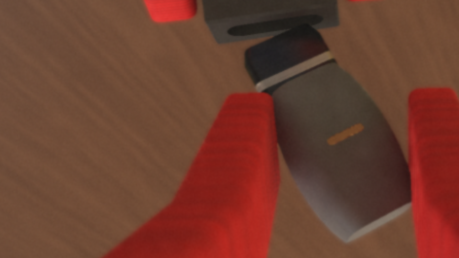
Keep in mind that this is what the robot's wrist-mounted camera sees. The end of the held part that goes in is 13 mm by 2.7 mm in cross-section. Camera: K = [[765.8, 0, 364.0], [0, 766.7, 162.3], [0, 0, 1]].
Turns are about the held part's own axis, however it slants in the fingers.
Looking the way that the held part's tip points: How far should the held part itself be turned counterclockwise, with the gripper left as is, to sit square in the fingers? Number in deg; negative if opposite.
+11
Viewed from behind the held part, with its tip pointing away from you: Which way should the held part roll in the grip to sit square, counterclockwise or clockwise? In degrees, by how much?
counterclockwise, 11°
